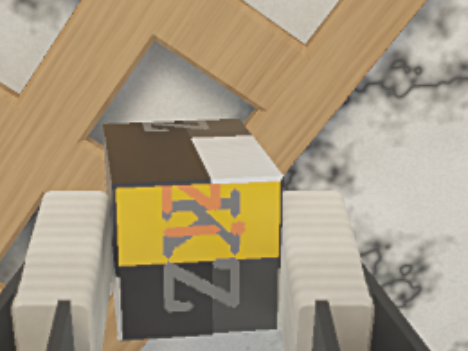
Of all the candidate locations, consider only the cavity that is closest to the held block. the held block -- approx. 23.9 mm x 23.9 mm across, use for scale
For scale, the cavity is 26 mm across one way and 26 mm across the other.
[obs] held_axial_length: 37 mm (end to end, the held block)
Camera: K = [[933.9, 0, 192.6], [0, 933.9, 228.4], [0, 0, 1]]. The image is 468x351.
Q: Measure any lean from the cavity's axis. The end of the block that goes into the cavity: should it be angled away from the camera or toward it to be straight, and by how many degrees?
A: Toward the camera, 9°
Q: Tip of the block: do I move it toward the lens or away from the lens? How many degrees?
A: Toward the lens, 9°
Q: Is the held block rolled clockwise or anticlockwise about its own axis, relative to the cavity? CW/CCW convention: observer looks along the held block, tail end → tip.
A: anticlockwise
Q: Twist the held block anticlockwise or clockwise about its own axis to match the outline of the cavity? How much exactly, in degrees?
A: clockwise, 35°
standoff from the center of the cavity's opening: 29.5 mm
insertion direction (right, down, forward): [-0.02, -0.48, 0.88]
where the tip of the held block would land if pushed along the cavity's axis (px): (171, 123)
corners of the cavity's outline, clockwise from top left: (154, 42), (258, 112), (186, 204), (84, 142)
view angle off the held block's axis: 18°
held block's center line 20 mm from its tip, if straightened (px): (173, 240)
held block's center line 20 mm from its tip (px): (185, 222)
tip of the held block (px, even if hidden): (172, 185)
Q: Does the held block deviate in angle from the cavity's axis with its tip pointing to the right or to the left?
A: left
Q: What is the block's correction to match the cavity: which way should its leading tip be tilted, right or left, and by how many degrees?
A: Right, 6 degrees
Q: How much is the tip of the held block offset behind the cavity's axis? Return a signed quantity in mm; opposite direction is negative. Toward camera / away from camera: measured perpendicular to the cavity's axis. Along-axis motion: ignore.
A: -0.8
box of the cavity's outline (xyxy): [84, 42, 258, 204]
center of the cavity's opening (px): (171, 127)
